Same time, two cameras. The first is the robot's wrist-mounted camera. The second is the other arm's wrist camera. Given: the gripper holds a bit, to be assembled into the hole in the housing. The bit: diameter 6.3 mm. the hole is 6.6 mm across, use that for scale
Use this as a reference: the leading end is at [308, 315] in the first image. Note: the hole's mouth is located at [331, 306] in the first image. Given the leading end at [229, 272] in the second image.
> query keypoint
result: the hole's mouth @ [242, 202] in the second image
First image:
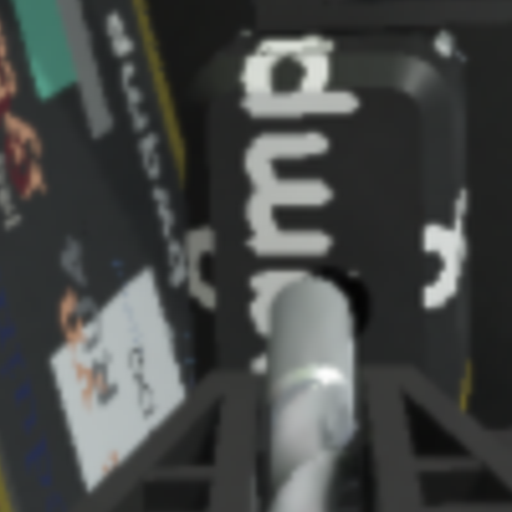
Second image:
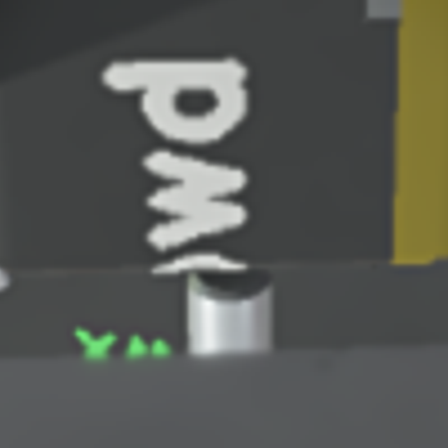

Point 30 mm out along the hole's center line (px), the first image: [290, 409]
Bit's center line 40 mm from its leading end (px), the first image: [313, 472]
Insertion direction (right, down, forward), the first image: [0.08, -0.26, 0.96]
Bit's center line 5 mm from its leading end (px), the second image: [230, 327]
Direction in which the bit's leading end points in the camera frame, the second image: [-0.01, -0.93, -0.37]
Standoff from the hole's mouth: 7 mm
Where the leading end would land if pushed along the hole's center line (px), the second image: [227, 194]
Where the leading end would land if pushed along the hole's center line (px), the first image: [317, 293]

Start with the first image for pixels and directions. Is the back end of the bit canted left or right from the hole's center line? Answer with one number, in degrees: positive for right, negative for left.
6.3

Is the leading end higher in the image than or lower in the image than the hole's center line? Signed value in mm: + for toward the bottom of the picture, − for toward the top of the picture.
-1

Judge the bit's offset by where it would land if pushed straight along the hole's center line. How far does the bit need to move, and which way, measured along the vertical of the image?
1 mm toward the bottom

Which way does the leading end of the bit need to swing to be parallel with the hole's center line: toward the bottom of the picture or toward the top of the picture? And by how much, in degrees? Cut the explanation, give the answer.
Down, 0.1°

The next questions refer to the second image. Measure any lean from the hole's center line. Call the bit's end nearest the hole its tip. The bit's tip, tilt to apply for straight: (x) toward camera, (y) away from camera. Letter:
x

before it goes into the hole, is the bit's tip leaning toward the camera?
no

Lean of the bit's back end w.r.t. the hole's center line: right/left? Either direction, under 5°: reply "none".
none
